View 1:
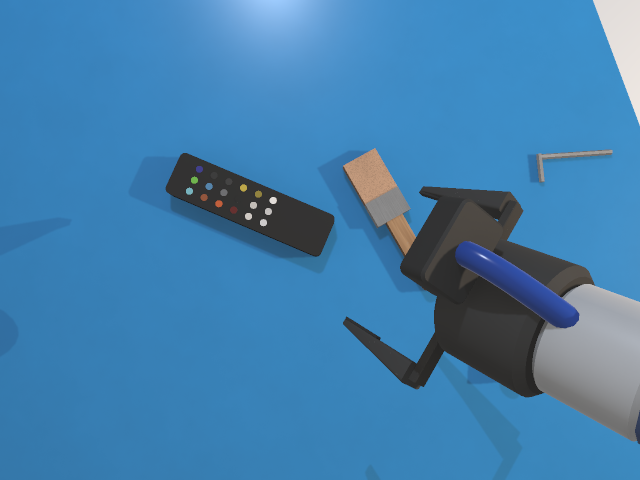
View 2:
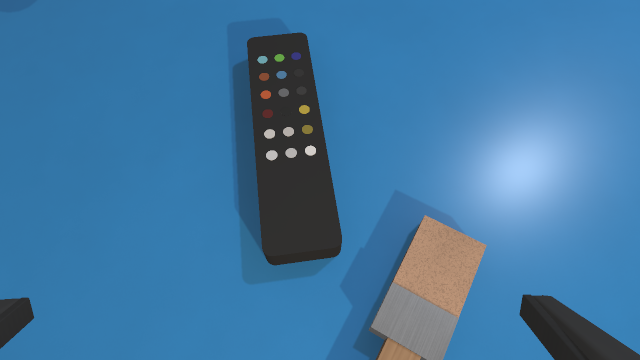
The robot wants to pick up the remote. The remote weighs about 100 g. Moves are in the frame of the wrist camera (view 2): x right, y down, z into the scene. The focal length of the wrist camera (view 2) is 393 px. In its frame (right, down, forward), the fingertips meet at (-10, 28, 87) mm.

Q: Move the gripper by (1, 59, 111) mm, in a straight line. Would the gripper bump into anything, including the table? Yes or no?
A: Yes

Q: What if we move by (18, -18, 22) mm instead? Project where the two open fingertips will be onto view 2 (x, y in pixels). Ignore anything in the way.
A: (156, 216) and (544, 213)
